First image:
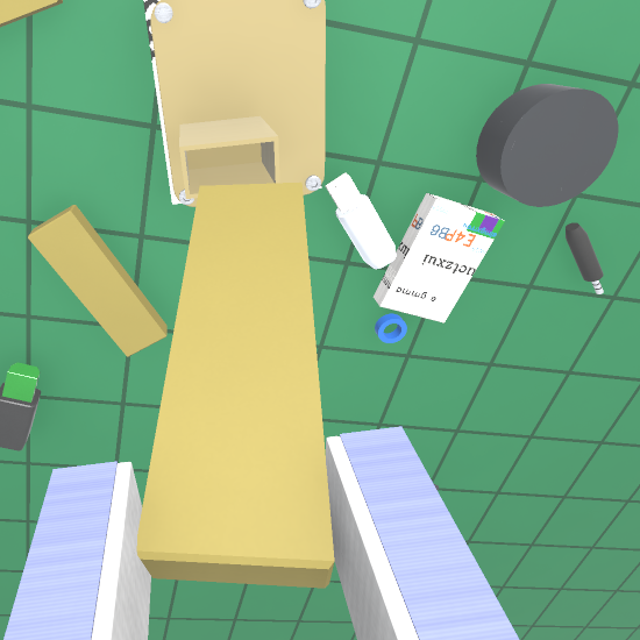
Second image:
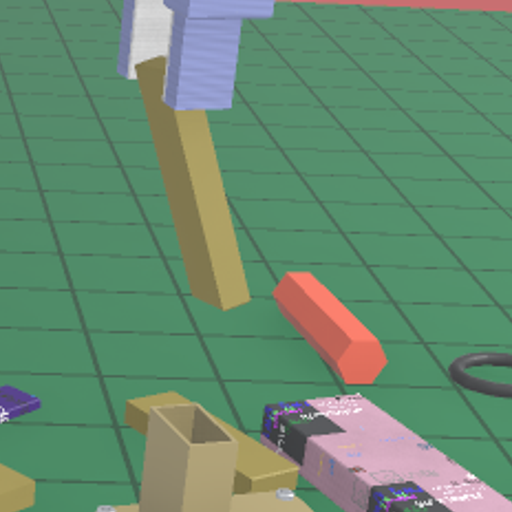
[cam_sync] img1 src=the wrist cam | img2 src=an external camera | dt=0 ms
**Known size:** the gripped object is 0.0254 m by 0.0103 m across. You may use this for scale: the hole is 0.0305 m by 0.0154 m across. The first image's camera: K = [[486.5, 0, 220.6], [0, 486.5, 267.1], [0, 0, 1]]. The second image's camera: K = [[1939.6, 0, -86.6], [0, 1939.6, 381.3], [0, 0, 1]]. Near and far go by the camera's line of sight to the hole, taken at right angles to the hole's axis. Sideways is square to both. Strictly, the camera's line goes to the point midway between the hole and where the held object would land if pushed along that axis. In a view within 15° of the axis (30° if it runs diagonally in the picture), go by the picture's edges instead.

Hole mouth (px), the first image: [231, 168]
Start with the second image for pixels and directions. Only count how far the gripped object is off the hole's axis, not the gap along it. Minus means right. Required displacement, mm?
4.2 mm
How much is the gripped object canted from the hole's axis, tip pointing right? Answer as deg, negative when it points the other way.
+20
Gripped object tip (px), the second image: [221, 300]
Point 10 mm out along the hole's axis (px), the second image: [196, 397]
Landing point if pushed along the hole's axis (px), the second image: [205, 424]
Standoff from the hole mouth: 46.6 mm
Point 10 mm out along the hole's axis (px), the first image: [233, 176]
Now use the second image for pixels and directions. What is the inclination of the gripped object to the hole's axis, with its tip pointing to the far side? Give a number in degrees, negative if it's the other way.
-1
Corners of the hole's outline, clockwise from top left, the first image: [184, 150], [273, 141], [275, 185], [189, 194]
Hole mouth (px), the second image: [193, 424]
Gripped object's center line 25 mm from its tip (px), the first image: [248, 266]
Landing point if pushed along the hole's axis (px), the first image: [233, 156]
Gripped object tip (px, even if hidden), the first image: [251, 199]
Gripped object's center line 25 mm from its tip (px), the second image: [204, 231]
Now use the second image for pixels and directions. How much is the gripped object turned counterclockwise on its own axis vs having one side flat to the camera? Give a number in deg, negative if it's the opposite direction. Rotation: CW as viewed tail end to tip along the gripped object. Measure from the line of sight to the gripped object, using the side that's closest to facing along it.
+21
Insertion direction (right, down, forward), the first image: [-0.07, -0.44, 0.89]
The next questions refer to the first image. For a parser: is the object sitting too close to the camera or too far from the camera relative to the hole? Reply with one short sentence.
It is too close to the camera.
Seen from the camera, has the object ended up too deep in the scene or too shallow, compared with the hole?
Too shallow
